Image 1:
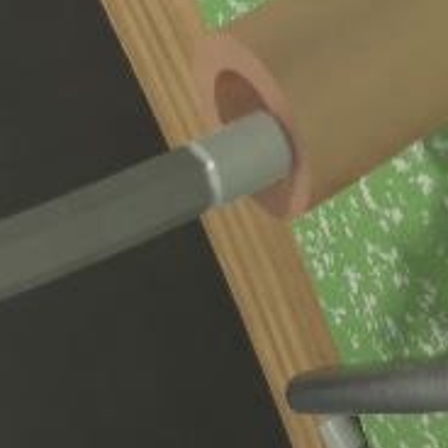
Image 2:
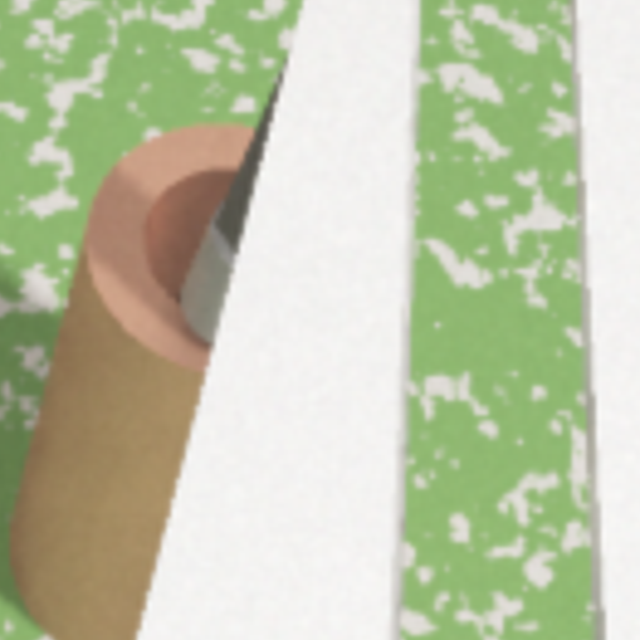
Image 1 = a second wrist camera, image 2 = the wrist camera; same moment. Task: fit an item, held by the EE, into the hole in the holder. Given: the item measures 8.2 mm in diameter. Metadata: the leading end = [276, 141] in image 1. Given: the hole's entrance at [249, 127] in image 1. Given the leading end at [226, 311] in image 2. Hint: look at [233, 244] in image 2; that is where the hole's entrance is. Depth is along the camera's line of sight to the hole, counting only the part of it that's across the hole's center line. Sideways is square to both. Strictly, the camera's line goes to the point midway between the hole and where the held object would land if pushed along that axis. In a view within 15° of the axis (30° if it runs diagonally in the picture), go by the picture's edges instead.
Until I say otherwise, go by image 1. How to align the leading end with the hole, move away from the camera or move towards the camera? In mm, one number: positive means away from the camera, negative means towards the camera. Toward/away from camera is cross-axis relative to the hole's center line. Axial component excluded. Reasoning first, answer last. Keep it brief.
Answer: Image 1: leading end at [276, 141], hole at [249, 127]
Image 2: leading end at [226, 311], hole at [233, 244]
Let g be the gap along the axis, d the offset away from image 1's camera, and s the offset downward in image 1
s ≈ 3.0 mm
In image 1 it looks -2.1 mm out along the axis: 0.92 g + 0.4 d = -2.1
In image 2 it looks 1.0 mm across the axis (right is positive): -0.56 d - 0.83 s = 1.0
Solving: g = 0.4 mm, d = -6.2 mm
So: 6.2

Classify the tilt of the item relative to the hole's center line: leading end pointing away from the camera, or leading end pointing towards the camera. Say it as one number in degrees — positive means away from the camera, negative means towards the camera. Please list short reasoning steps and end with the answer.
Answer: Leading end at [276, 141]
30 mm back along its center line: [38, 245]
If it were straight, that would be at [43, 265]
The difference has a component of 2.3 px towards the camera
At about 1.75 px/mm, that's 2.3 / 1.75 = 1.3 mm
Its back end leans asin(1.3 / 30) = 2° that way, so its leading end points away from the camera
So: 2

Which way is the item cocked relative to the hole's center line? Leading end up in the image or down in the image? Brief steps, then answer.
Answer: Leading end at [276, 141]
30 mm back along its center line: [38, 245]
If it were straight, that would be at [43, 265]
The difference has a component of 19.5 px up in the image
At about 9.27 px/mm, that's 19.5 / 9.27 = 2.1 mm
Its back end leans asin(2.1 / 30) = 4° that way, so its leading end points down in the image
So: Down

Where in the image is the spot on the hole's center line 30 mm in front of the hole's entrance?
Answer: [26, 243]

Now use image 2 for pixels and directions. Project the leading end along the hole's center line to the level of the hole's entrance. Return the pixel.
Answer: [225, 314]

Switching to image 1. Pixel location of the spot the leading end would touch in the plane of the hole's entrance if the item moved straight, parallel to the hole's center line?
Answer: [279, 139]

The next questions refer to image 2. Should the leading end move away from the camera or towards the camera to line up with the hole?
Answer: Away

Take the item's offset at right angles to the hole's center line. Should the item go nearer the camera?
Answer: No
